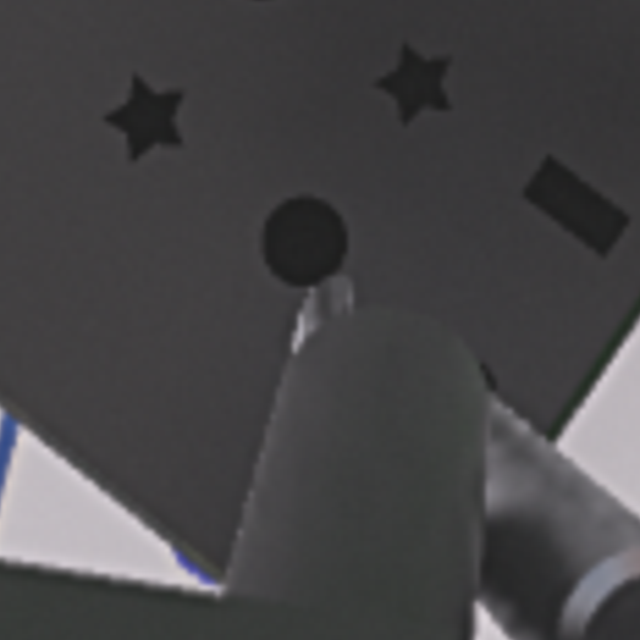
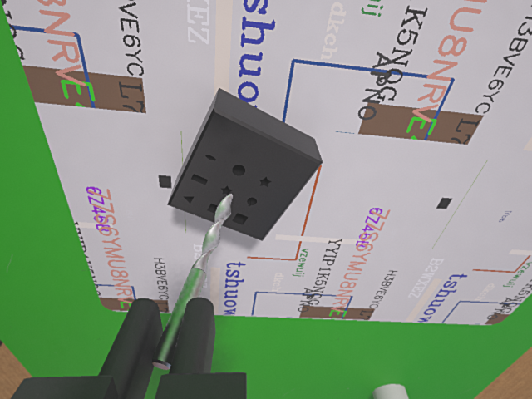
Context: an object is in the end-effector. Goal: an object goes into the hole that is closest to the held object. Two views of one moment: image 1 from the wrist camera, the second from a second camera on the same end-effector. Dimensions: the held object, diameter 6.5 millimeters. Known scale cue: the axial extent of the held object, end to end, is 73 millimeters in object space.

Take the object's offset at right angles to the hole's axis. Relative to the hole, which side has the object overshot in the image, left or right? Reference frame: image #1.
Right
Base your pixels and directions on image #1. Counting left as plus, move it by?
4 mm
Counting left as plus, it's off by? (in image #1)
-4 mm
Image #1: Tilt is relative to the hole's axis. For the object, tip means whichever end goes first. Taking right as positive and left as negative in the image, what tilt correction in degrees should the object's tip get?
14°
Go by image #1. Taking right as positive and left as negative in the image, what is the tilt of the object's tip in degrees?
-14°
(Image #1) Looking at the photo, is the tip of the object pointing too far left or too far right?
It's pointing too far left.
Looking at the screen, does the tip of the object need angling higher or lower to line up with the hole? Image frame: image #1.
Higher
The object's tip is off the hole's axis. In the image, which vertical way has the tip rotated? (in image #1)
Down
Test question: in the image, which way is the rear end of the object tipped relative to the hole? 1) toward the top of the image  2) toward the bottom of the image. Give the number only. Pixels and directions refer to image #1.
1
